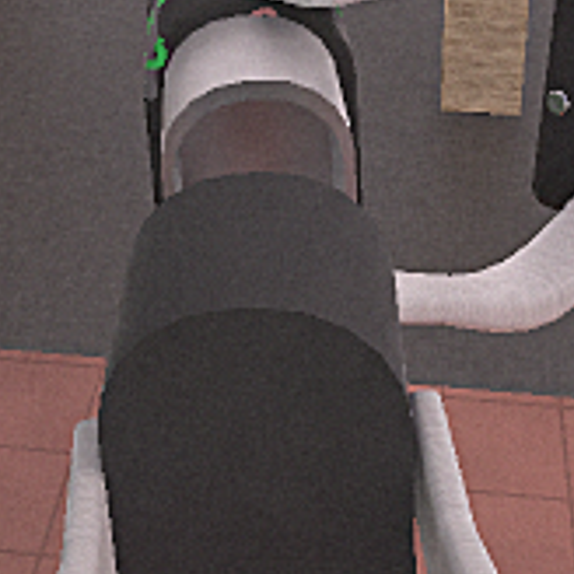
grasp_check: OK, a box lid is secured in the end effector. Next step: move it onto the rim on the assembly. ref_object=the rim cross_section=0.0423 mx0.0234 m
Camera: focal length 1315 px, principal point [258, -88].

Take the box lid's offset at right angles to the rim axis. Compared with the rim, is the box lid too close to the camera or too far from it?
Too far

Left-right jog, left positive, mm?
-1 mm

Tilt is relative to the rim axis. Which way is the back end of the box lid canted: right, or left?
It's canted left.
